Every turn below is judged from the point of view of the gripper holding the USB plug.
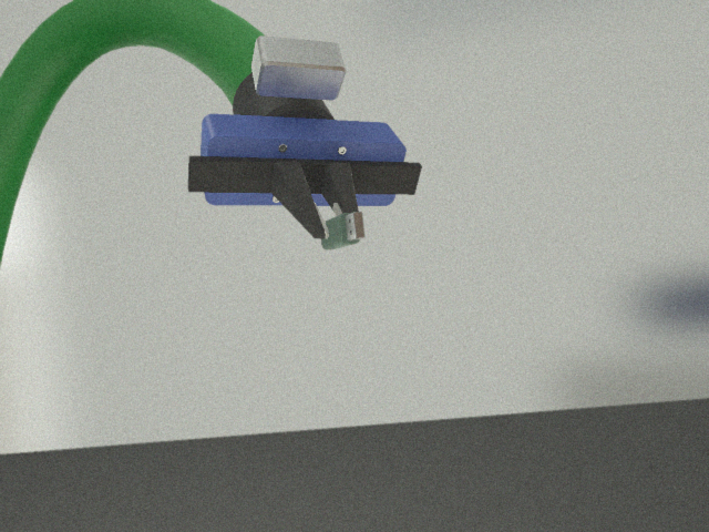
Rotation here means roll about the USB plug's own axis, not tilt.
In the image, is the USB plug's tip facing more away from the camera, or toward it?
toward
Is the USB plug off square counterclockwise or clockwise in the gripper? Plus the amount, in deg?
4° clockwise
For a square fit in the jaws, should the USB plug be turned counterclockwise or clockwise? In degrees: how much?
4° counterclockwise
